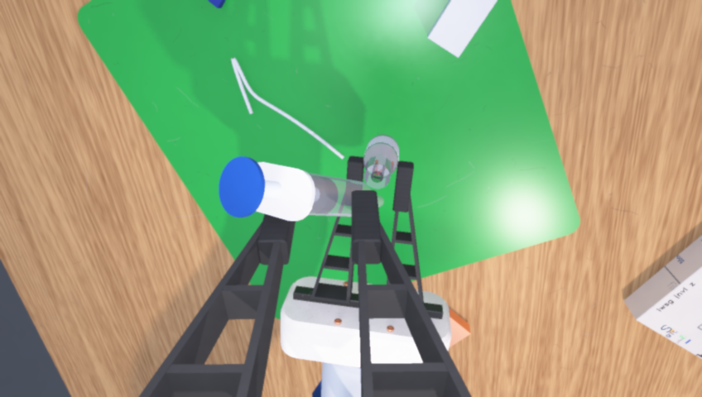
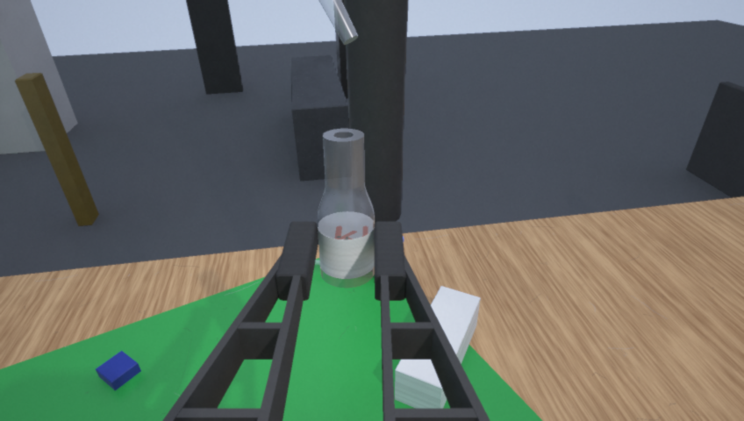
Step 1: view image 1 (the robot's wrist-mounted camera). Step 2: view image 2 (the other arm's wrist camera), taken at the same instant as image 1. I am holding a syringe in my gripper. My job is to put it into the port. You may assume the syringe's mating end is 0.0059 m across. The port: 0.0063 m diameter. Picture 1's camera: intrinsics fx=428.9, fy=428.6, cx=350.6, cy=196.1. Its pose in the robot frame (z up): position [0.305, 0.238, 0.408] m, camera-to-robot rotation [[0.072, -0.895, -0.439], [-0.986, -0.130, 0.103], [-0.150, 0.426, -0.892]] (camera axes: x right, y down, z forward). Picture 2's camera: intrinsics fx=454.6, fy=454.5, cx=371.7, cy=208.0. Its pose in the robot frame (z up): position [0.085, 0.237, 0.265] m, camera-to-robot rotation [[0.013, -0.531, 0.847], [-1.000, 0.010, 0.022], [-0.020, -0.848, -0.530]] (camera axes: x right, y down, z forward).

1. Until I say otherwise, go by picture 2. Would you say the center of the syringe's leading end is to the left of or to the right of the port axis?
right
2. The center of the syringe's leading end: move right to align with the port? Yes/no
no
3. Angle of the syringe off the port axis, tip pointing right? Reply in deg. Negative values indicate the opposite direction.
27
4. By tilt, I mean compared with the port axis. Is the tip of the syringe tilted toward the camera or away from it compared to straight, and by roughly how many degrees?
Toward the camera, 23°
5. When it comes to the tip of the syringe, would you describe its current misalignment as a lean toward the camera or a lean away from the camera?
Toward
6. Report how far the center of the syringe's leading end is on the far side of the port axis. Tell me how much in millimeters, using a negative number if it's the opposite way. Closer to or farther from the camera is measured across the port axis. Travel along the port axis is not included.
-1.9
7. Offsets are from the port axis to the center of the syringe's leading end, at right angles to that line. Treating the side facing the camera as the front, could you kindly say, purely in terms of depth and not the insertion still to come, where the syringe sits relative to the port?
In front of it
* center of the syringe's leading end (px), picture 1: (379, 201)
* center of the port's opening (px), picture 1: (377, 176)
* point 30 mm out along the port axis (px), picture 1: (372, 198)
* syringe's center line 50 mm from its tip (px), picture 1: (308, 193)
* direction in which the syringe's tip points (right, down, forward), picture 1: [0.55, 0.06, 0.84]
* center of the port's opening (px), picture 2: (343, 134)
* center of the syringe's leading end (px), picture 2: (350, 40)
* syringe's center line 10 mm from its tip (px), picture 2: (334, 7)
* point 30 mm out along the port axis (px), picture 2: (340, 34)
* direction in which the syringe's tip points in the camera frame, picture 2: [0.47, 0.88, 0.09]
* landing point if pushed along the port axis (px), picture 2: (352, 136)
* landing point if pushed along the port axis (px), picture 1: (382, 180)
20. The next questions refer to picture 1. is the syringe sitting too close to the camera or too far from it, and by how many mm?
too far from the camera, 1.5 mm
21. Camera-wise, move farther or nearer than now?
Nearer
